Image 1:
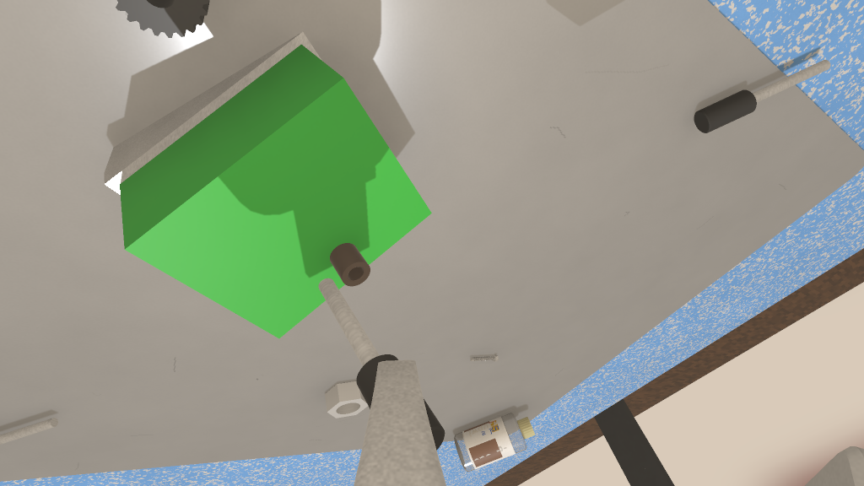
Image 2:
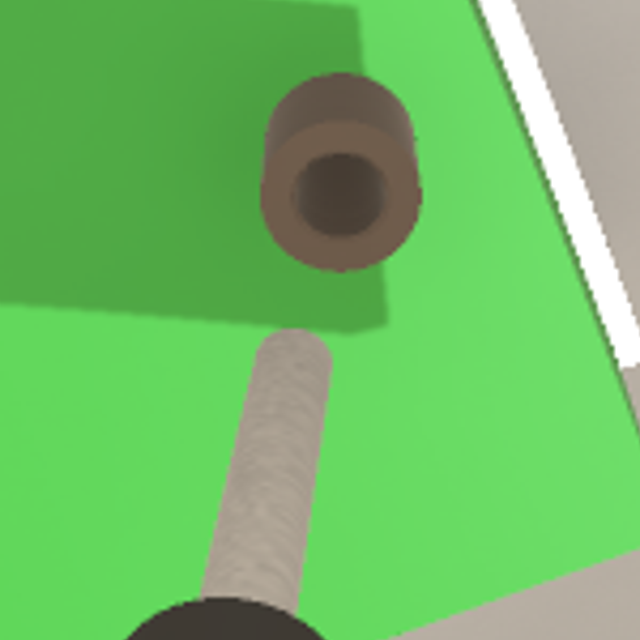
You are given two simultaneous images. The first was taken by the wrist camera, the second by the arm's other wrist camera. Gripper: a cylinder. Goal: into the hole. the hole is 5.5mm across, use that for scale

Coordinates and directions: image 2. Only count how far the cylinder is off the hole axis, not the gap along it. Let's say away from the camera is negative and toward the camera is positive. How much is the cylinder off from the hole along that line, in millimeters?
-10.4 mm
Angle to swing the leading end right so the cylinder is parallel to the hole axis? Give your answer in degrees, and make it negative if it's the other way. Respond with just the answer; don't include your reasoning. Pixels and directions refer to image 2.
-4
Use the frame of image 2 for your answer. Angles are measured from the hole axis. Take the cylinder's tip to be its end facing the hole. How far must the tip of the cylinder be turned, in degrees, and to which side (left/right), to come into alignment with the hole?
4 degrees, left
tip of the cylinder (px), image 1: (326, 284)
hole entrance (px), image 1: (356, 274)
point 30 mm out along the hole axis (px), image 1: (398, 338)
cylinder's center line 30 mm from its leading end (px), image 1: (364, 350)
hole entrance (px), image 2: (340, 197)
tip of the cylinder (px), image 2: (293, 363)
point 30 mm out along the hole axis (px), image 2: (345, 405)
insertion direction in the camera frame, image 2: [-0.07, -0.57, 0.82]
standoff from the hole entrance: 1.8 mm
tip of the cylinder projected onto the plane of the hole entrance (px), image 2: (293, 352)
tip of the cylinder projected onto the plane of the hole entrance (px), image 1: (324, 281)
